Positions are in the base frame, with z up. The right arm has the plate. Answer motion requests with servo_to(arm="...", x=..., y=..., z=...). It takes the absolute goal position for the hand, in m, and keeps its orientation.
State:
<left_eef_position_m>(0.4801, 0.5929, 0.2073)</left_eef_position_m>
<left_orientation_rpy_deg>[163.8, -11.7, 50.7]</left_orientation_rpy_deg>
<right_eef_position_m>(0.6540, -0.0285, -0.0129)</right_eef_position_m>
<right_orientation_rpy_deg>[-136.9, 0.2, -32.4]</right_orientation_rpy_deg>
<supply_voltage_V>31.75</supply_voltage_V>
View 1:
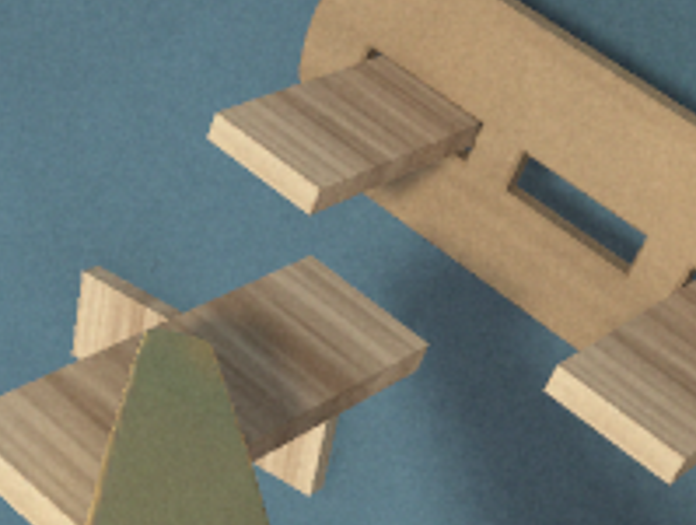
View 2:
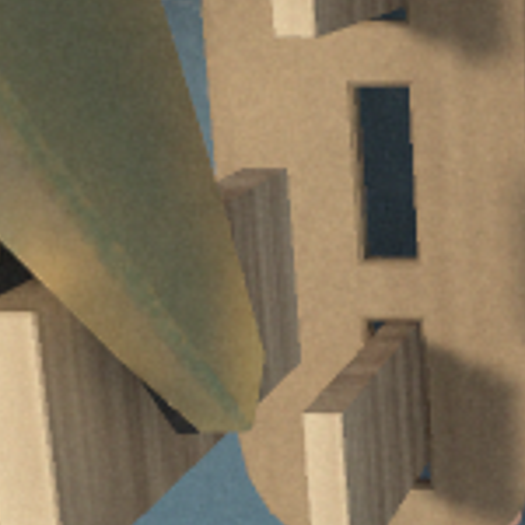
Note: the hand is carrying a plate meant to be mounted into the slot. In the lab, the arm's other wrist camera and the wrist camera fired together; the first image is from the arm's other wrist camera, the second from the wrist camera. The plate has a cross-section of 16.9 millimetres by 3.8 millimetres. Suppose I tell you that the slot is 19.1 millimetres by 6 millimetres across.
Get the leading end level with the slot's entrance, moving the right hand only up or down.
servo_to(arm="right", x=0.6540, y=-0.0285, z=-0.0566)

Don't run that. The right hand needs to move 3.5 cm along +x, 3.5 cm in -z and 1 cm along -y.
servo_to(arm="right", x=0.6890, y=-0.0385, z=-0.0479)
